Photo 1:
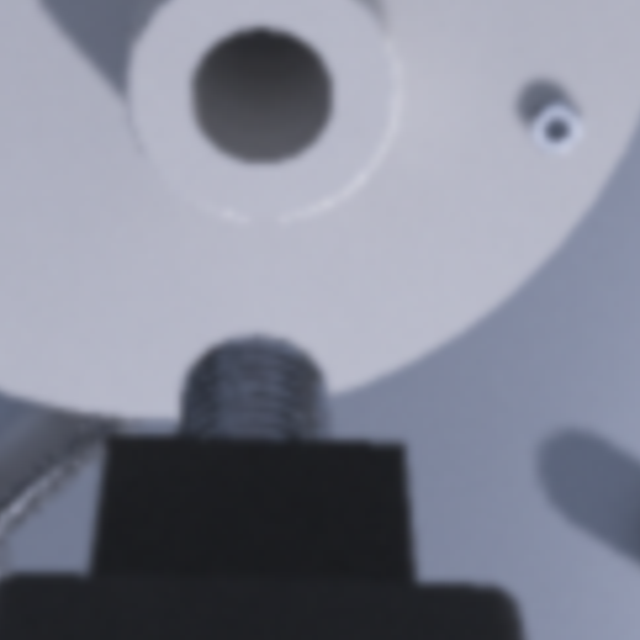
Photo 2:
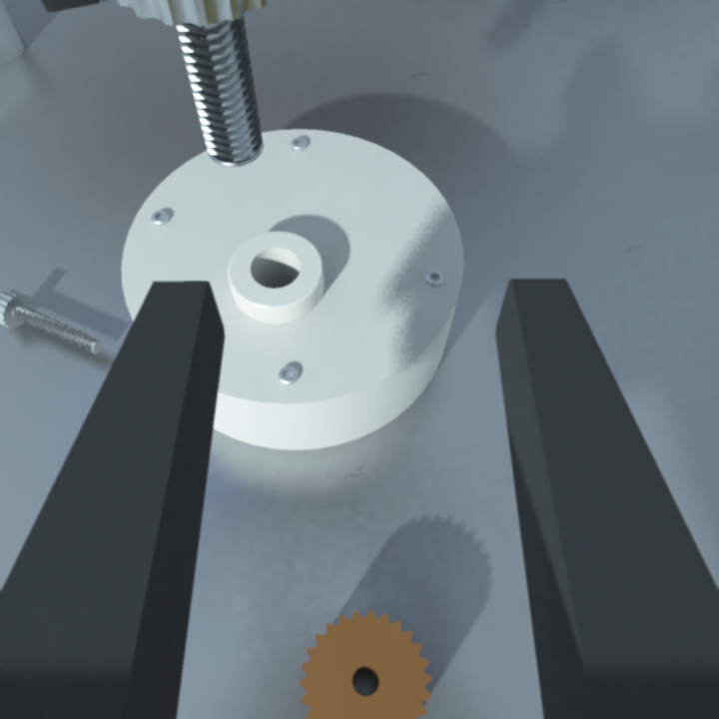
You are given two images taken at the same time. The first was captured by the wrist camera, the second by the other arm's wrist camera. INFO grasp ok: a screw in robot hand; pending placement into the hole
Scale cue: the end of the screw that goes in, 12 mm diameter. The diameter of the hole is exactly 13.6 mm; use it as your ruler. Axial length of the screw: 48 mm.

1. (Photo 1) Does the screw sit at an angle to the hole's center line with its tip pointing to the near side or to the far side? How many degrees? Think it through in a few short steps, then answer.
Tip at (254, 395)
10 mm back along its center line: (252, 469)
If it were straight, that would be at (252, 469)
The difference has a component of 0.0 px to the far side
At about 10.94 px/mm, that's 0.0 / 10.94 = 0.0 mm
Its rear end leans asin(0.0 / 10) = 0° that way
Answer: 0°
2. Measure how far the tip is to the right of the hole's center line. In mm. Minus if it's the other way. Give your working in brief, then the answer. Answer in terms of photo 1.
Tip at (254, 395), hole at (261, 97)
Gap along the axis ≈ 43.4 mm
Pushed straight in, it lands at (262, 139)
Its miss has a component of 1.4 px right
Scale that way ≈ 10.65 px/mm
Offset = 1.4 / 10.65 = 0.1 mm
Answer: 0.1
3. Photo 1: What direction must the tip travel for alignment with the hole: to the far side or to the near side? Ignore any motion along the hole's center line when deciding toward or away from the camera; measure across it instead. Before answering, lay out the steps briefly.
Photo 1: tip at (254, 395), hole at (261, 97)
Photo 2: tip at (235, 147), hole at (275, 267)
Let g be the gap along the axis, d the offset away from photo 1's camera, and s the offset to the right in photo 1
s ≈ 0.1 mm
In photo 1 it looks 22.4 mm out along the axis: 0.43 g + 0.9 d = 22.4
In photo 2 it looks 25.6 mm out along the axis: 0.6 g - 0.11 d - 0.79 s = 25.6
Solving: g = 43.5 mm, d = 4.1 mm
Answer: Near side
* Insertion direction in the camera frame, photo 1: [0.01, -0.68, 0.73]
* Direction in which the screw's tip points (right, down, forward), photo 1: [0.01, -0.68, 0.73]
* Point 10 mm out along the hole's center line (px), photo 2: (271, 244)
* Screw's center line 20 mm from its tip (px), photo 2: (218, 63)
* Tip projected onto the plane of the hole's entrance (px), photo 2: (260, 272)
